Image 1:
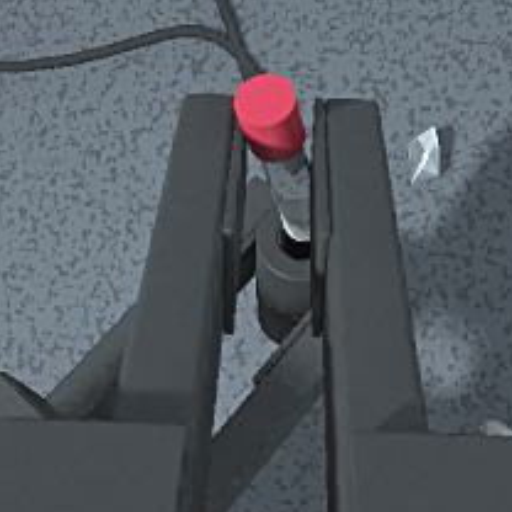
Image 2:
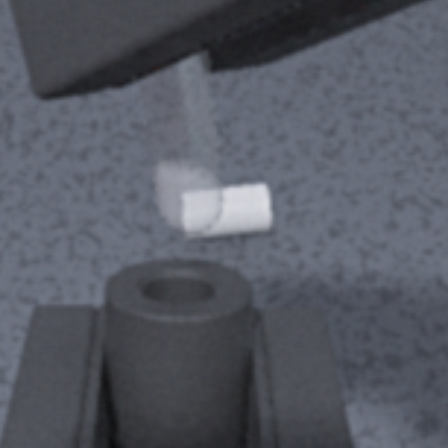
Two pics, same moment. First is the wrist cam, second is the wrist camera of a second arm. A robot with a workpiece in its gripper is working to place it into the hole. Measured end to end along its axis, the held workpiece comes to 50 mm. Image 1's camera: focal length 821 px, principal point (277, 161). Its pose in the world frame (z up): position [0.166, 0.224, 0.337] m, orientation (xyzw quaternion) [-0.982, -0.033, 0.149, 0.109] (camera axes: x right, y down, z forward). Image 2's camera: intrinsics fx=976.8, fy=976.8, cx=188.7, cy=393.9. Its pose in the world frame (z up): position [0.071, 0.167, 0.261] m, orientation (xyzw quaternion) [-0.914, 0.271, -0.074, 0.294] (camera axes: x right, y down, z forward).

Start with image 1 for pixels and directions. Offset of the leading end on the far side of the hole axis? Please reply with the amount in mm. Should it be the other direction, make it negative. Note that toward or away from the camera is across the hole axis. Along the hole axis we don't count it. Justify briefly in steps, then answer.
Image 1: leading end at (307, 229), hole at (302, 237)
Image 2: leading end at (194, 230), hole at (179, 285)
Let g be the gap along the axis, d the offset away from image 1's camera, and s the offset to the right in image 1
s ≈ 0.9 mm
In image 1 it looks 1.8 mm out along the axis: 0.44 g + 0.9 d = 1.8
In image 2 it looks 7.4 mm out along the axis: 0.92 g + 0.33 d + 0.23 s = 7.4
Solving: g = 8.6 mm, d = -2.2 mm
Answer: -2.2
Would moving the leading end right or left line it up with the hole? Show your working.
Leading end at (307, 229), hole at (302, 237)
Gap along the axis ≈ 8.6 mm
Pushed straight in, it lands at (305, 246)
Its miss has a component of 4.0 px right
Scale that way ≈ 4.47 px/mm
Offset = 4.0 / 4.47 = 0.9 mm
Answer: Left
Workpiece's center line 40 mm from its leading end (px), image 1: (274, 130)
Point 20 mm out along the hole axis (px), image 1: (306, 194)
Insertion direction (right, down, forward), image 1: [-0.02, 0.52, 0.86]
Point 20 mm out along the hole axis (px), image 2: (180, 141)
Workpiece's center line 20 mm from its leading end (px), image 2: (175, 82)
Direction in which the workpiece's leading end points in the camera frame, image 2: [0.12, 0.78, 0.61]
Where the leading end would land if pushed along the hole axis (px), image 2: (193, 289)
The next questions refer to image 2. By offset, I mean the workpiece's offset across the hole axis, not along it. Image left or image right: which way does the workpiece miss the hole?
Image right
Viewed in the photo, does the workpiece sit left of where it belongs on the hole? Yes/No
No
